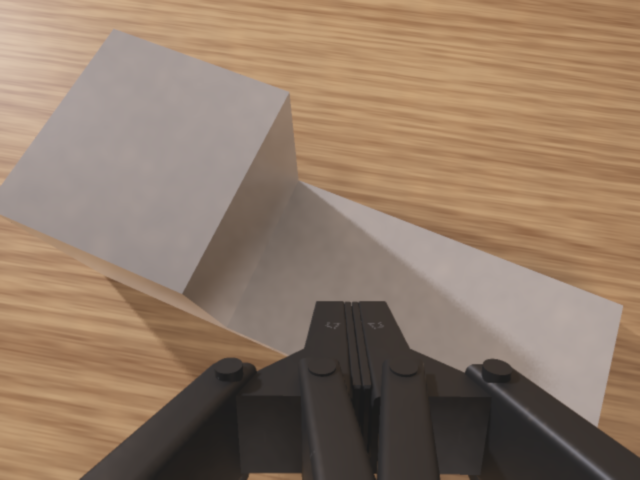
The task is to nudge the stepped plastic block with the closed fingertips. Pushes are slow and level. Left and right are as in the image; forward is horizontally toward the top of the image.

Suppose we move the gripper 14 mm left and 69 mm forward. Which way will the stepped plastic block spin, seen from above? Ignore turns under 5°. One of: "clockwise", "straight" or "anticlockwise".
straight

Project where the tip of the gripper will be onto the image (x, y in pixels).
(295, 83)
